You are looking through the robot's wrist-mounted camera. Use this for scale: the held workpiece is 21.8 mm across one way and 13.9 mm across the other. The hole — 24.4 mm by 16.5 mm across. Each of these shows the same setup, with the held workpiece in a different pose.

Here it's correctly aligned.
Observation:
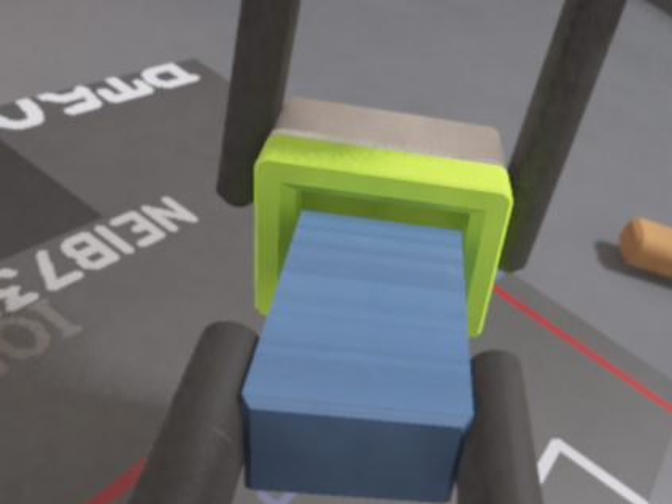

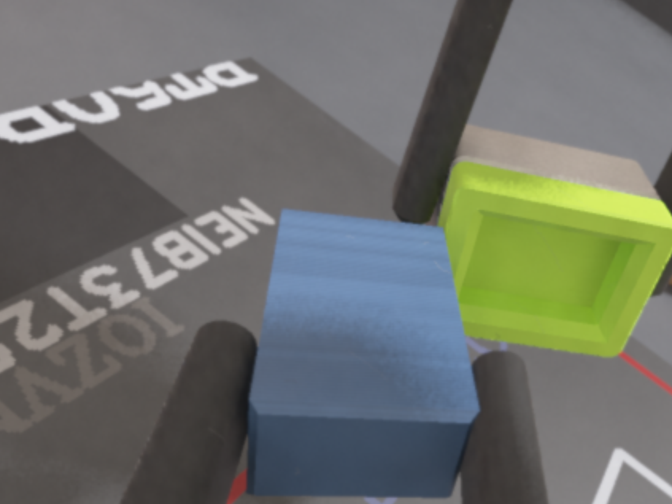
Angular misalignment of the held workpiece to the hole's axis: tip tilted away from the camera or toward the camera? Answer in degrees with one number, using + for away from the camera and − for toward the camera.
-1

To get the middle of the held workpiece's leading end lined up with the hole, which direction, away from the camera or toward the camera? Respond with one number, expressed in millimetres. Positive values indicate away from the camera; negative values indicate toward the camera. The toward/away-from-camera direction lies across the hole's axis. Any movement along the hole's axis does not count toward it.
8.8

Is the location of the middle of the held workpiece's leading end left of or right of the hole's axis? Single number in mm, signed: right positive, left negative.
-27.5
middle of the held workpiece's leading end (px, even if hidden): [358, 256]
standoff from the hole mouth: 1.7 mm

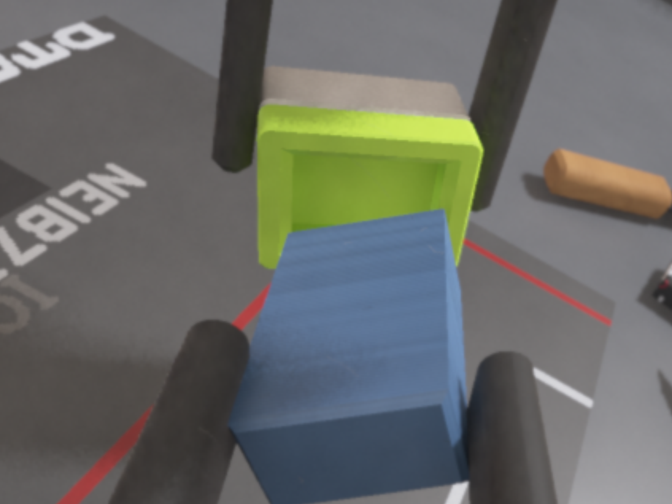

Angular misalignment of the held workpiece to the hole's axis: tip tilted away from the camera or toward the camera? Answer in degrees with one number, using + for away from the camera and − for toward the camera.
6

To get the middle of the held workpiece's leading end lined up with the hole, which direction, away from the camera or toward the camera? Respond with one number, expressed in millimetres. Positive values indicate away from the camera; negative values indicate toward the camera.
2.5
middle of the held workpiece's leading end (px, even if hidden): [377, 258]
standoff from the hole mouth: 16.4 mm

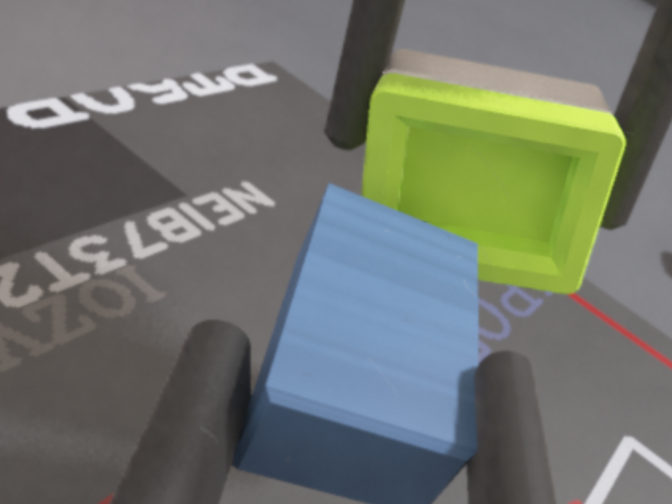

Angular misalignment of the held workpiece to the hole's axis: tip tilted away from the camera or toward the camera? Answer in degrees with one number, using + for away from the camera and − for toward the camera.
-8

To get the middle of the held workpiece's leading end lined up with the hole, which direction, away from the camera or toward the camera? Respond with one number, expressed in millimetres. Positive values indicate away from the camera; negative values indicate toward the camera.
-7.3

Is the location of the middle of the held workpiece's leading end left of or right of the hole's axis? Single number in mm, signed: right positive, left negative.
-12.7
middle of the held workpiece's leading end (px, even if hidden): [387, 246]
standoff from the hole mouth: 4.0 mm

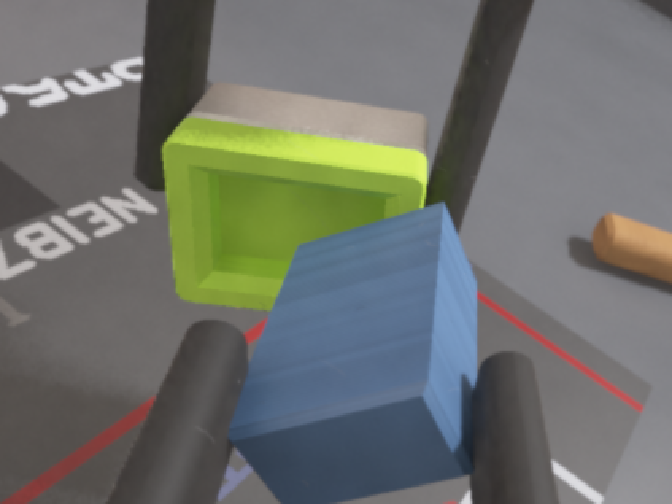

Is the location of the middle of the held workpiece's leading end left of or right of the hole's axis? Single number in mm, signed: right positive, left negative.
13.6
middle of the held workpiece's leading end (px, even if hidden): [389, 260]
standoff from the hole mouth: 1.5 mm

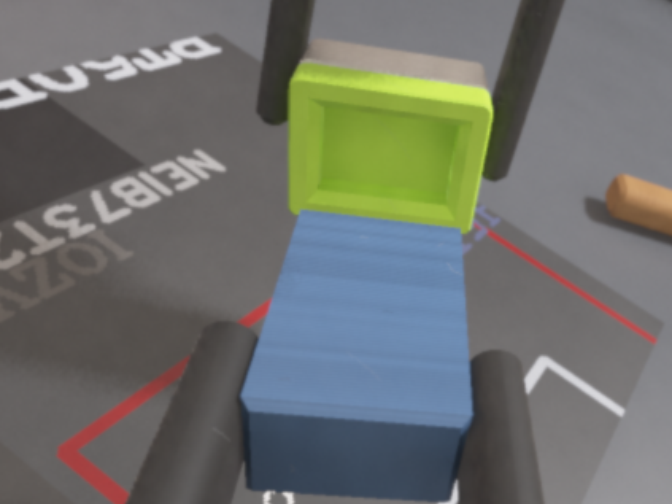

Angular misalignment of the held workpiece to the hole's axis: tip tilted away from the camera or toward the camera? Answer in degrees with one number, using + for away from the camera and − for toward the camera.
0

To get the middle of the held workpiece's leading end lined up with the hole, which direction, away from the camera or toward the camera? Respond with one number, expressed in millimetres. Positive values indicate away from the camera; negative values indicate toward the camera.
-0.1

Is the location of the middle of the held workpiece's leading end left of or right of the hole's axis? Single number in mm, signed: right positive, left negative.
0.6
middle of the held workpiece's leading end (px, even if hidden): [378, 256]
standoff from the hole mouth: 29.9 mm

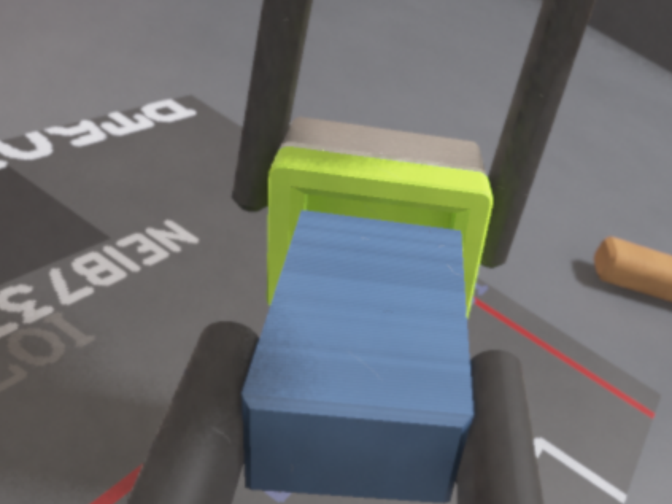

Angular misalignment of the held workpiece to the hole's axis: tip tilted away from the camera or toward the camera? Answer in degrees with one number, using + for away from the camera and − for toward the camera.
-4

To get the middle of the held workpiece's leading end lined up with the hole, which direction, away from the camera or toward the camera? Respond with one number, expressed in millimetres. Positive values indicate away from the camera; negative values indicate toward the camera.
6.2

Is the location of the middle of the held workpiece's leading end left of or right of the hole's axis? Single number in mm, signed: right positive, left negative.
0.4
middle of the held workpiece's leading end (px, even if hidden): [378, 258]
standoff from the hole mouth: 12.1 mm

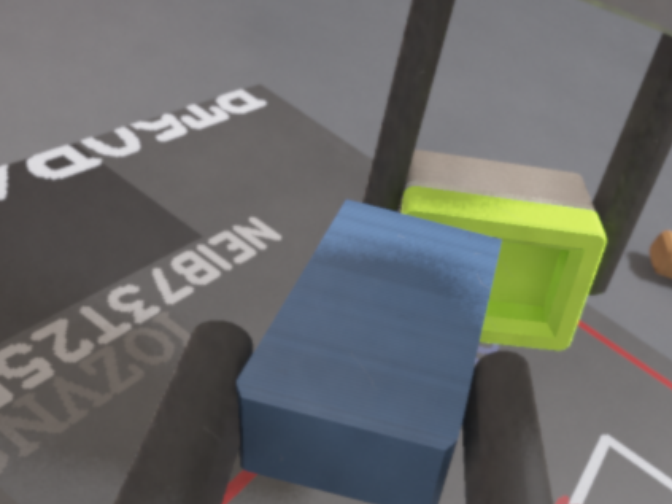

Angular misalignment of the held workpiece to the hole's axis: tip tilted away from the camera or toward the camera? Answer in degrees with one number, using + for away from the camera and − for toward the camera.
-1

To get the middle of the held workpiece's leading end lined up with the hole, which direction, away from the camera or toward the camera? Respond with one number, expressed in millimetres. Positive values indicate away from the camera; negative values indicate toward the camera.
16.7

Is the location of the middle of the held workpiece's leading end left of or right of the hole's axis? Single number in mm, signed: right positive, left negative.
-11.5
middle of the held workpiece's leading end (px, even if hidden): [418, 255]
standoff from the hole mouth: 14.1 mm
